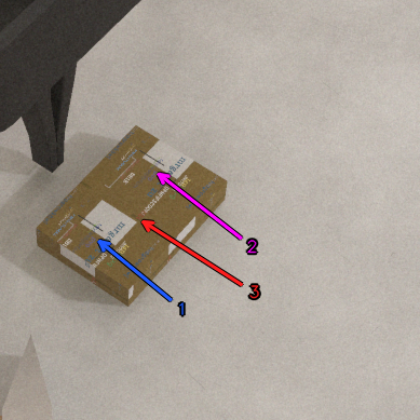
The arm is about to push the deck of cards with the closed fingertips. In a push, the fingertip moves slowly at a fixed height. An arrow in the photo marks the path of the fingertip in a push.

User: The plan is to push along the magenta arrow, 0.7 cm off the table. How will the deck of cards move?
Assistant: It slides, and turns counterclockwise by about 40° (seen from above).
